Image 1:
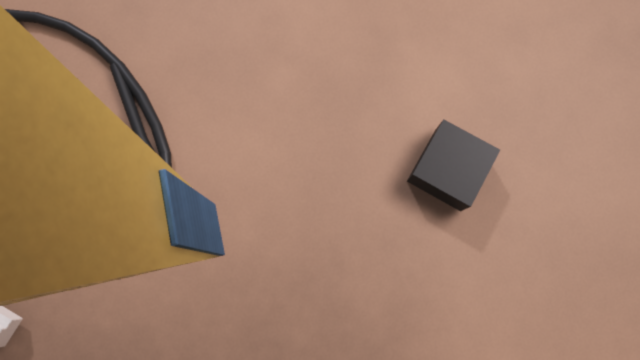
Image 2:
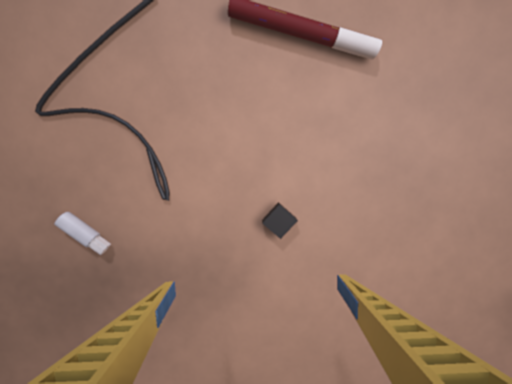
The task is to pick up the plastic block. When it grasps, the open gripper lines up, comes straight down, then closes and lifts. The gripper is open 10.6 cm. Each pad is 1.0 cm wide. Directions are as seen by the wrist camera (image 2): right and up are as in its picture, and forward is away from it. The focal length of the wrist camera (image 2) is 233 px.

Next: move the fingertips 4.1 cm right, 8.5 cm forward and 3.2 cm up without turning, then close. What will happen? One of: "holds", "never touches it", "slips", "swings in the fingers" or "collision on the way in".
holds
